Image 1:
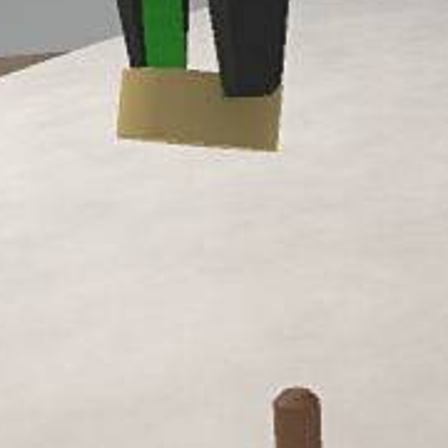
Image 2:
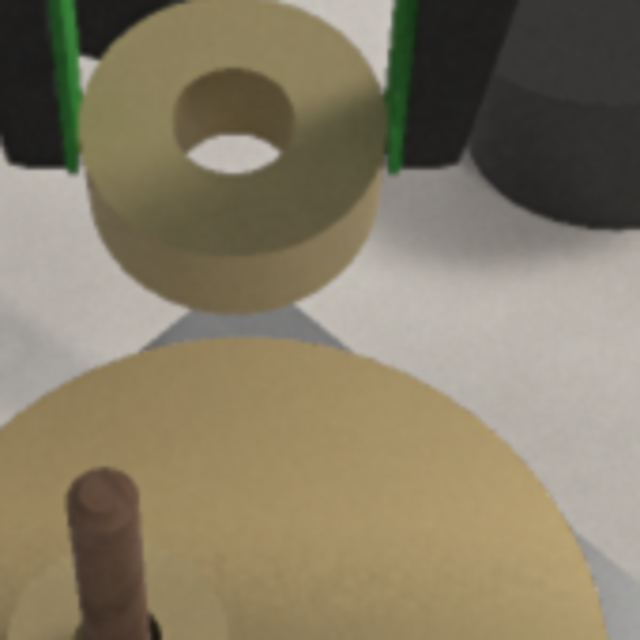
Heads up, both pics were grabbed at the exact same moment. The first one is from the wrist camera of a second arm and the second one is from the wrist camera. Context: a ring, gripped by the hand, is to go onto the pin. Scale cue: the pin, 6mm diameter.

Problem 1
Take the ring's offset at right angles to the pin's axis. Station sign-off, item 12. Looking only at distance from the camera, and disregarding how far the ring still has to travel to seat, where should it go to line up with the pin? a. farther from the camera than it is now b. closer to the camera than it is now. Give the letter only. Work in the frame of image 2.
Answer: b
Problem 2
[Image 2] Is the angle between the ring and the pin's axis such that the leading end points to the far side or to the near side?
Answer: far side
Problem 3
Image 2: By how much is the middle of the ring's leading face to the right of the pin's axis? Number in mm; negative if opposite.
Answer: 11.3
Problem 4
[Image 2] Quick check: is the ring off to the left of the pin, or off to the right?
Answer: It's off to the right.
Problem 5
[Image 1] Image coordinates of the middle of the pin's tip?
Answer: (296, 391)
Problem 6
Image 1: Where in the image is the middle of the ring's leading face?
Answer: (196, 144)
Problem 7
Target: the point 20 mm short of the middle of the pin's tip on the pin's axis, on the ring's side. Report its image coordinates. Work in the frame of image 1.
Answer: (288, 234)
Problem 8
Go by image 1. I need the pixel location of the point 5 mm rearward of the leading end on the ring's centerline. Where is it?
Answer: (200, 106)
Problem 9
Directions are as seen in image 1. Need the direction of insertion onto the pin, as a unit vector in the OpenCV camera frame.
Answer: [0.07, 0.97, 0.23]
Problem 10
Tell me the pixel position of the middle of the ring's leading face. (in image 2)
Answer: (234, 184)
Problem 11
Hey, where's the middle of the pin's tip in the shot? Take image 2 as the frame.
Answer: (101, 492)
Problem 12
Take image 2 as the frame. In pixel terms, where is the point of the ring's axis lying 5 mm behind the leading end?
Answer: (233, 147)
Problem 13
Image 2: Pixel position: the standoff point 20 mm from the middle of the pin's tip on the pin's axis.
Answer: (86, 351)
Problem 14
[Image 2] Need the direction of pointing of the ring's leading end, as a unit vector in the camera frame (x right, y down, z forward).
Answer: [0.01, 0.57, 0.82]
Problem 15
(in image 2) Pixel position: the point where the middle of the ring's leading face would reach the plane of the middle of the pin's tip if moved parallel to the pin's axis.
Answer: (234, 423)
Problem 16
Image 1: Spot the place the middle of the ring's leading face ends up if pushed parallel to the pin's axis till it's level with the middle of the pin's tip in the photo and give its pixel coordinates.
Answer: (212, 382)
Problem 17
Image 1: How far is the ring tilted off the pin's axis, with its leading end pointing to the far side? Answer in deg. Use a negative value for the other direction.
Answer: -4
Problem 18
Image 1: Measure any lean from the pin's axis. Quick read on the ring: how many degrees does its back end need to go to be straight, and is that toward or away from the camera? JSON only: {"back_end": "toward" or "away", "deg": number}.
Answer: {"back_end": "toward", "deg": 4}
